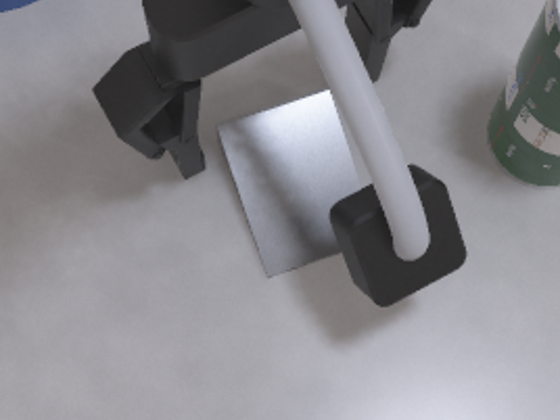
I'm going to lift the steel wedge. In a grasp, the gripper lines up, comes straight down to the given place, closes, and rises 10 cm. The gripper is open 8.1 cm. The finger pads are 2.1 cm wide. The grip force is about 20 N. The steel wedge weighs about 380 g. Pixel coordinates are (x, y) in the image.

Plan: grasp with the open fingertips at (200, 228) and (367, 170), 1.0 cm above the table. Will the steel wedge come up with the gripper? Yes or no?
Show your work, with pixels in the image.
Way in: clear.
The fingers overlap it by 0.4 cm from their tips.
Width at the pads: 5.3 cm
Once gripped, the pads press on it head-on.
Weight: about 380 g
Center of mass: (290, 167), 1.1 cm horizontally from the middle of where it's gripped
The pads can hold that.
Answer: Yes
